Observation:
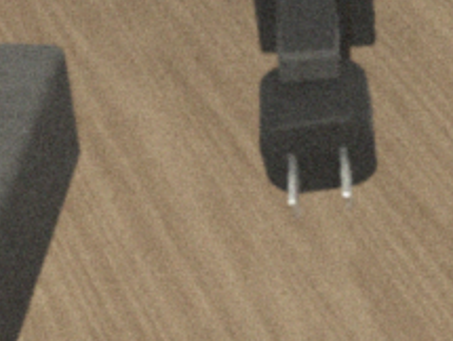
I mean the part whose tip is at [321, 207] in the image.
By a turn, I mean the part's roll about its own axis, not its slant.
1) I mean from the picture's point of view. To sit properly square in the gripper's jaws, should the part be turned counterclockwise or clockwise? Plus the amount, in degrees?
clockwise, 5°

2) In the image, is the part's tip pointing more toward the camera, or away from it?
toward
